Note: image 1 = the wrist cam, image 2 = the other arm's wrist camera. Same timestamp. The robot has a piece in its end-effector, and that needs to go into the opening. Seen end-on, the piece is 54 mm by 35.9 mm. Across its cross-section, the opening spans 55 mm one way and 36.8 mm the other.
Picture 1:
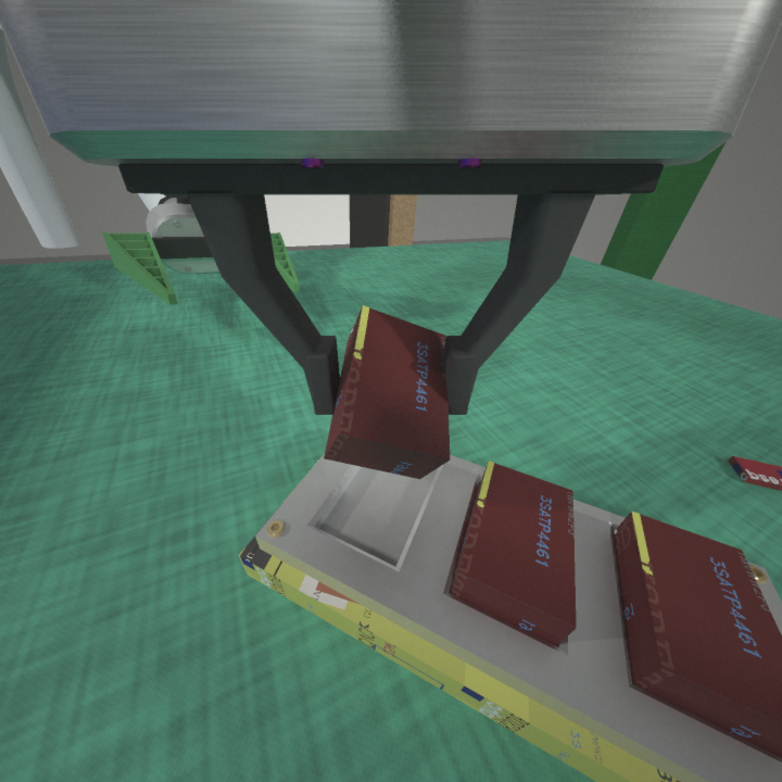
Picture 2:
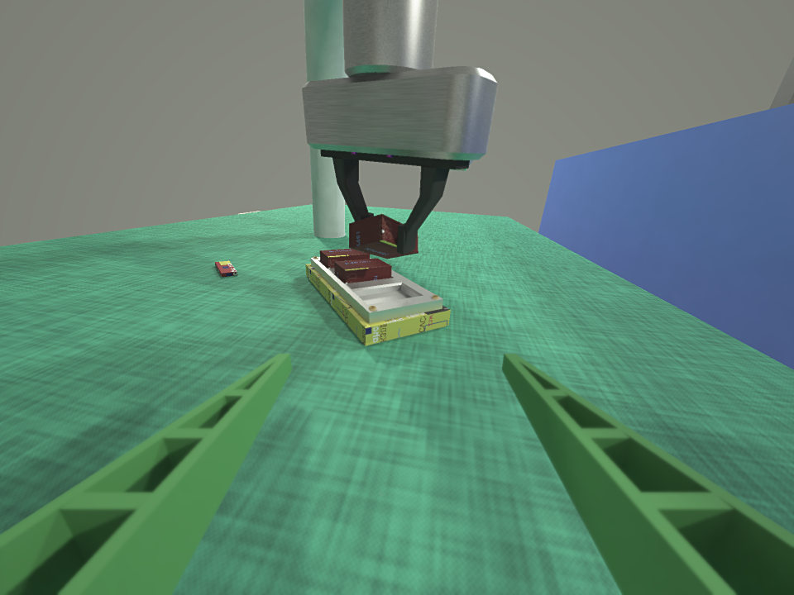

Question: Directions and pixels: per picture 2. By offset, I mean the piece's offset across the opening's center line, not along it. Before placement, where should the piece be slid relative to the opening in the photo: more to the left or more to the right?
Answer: It should be slid more to the right.
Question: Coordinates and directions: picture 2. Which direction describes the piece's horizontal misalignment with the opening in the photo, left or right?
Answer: Left
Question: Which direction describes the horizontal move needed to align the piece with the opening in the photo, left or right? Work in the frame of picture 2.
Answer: Right
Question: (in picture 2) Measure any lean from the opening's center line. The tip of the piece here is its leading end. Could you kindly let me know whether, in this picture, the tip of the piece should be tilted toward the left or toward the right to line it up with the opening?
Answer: The tip should be tilted toward the left.
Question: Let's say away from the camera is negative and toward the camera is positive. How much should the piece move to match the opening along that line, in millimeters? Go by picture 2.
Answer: -9.0 mm
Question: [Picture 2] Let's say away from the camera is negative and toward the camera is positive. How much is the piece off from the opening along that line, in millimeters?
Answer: +9.0 mm
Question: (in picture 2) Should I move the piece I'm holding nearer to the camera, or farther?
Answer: I should move it farther.
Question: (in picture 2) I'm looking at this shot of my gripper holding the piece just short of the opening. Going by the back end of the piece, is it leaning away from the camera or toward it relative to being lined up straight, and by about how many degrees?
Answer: Away from the camera, 27°
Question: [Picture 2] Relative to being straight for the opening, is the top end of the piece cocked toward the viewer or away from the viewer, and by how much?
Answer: Away from the viewer, 27°
